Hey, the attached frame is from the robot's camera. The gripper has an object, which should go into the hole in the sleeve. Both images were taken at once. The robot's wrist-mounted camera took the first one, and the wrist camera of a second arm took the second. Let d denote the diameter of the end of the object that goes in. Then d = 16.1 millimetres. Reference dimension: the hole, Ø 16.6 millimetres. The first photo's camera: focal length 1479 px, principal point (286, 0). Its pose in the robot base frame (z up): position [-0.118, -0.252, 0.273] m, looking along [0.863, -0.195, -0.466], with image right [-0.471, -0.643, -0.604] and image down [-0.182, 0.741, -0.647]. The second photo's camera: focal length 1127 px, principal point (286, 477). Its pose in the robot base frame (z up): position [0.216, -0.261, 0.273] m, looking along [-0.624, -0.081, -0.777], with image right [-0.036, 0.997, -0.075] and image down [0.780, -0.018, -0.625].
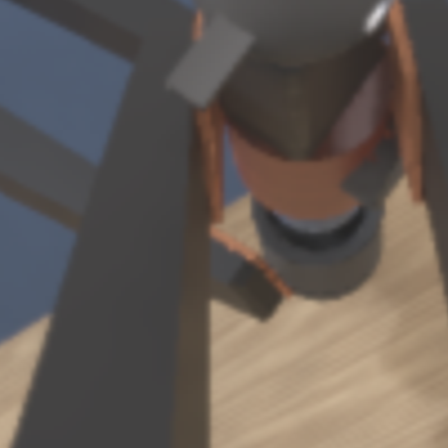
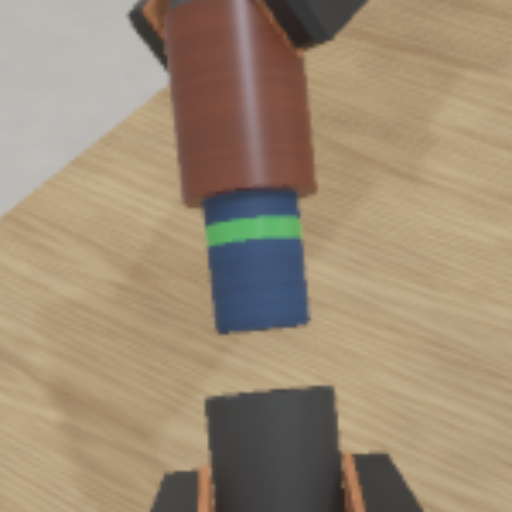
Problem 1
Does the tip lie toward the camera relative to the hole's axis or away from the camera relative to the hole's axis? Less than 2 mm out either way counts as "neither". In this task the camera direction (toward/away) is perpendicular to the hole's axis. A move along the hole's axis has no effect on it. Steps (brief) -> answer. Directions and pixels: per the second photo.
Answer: The second photo: tip at (263, 329), hole at (269, 391)
The first photo: tip at (315, 183), hole at (317, 200)
Let g be the gap along the axis, d the offset away from the second photo's camera, and s the offset to the right in the second photo
s ≈ 0.0 mm
In the second photo it looks 10.6 mm out along the axis: 1.0 g + 0.03 d = 10.6
In the first photo it looks 0.0 mm across the axis (right is positive): 0.75 d - 0.67 s = 0.0
Solving: g = 10.6 mm, d = 0.0 mm
So: neither
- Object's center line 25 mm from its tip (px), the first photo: (310, 137)
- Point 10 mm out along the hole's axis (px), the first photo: (314, 184)
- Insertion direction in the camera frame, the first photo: [0.05, 0.38, 0.92]
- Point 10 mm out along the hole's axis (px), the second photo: (263, 332)
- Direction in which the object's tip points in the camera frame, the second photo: [0.10, 0.99, 0.10]
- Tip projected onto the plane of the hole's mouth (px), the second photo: (269, 391)
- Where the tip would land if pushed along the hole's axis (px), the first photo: (317, 200)
